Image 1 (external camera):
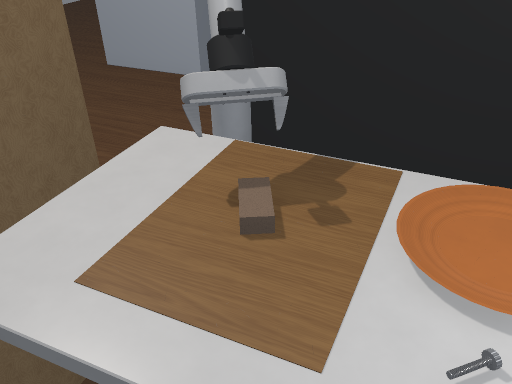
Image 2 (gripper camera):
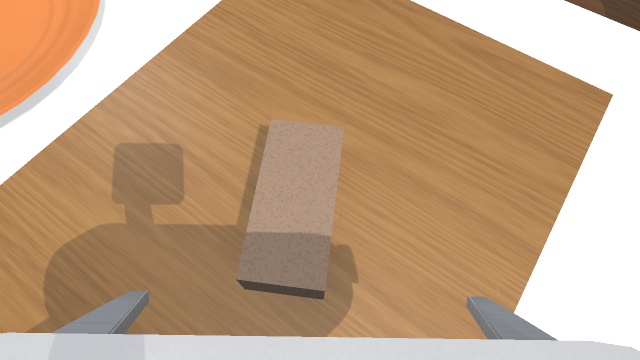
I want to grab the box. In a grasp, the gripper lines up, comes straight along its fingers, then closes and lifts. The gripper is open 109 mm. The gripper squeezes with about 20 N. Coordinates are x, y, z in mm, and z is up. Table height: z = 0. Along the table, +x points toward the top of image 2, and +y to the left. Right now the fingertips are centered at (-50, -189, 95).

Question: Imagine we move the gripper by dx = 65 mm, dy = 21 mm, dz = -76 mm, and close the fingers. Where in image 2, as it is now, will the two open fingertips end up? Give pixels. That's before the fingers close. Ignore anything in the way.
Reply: (184, 205) and (367, 208)

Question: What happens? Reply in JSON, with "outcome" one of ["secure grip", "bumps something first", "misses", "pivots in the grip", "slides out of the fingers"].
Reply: {"outcome": "secure grip"}

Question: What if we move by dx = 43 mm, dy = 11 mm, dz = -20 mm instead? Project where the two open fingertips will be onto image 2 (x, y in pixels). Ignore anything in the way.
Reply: (160, 203) and (409, 207)

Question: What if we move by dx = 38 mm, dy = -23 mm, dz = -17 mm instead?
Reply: (235, 210) and (490, 214)
